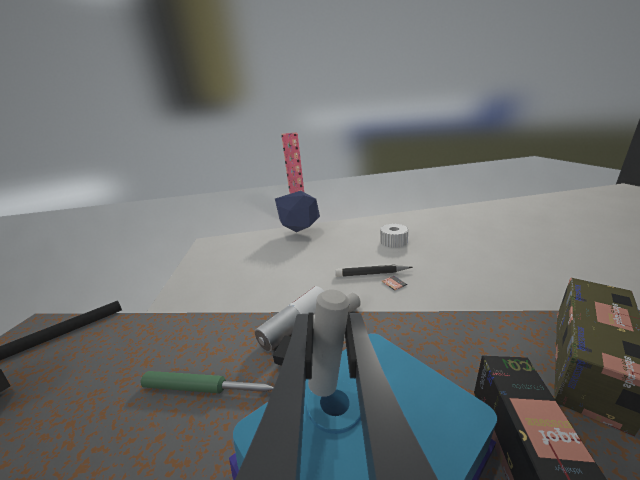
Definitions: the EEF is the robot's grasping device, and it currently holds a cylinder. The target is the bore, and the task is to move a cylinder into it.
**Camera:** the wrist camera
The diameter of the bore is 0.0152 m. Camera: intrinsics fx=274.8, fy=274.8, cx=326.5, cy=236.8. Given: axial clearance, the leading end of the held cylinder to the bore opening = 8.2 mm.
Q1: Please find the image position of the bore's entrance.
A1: [334, 402]

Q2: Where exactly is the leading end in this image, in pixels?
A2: [322, 386]

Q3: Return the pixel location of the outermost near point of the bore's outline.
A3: [334, 416]

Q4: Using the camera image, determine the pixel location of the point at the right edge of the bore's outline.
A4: [349, 402]

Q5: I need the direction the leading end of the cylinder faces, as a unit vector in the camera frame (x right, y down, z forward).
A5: [-0.10, 0.93, 0.36]

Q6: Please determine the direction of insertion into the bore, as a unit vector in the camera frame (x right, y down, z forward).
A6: [-0.01, 0.94, 0.35]

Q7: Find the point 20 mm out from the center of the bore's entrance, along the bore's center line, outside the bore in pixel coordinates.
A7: [335, 372]

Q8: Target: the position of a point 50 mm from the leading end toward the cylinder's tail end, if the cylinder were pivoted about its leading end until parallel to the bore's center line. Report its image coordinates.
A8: [322, 302]

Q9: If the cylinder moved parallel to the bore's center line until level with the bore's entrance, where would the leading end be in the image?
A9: [322, 398]

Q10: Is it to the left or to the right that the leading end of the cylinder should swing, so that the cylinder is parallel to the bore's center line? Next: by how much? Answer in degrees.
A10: right, 5°

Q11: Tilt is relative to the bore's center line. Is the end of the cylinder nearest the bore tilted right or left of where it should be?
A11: left

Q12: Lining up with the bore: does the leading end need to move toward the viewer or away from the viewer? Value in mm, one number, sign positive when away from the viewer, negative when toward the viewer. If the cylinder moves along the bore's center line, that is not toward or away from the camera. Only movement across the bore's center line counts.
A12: -2

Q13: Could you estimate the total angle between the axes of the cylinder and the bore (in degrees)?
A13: 5°
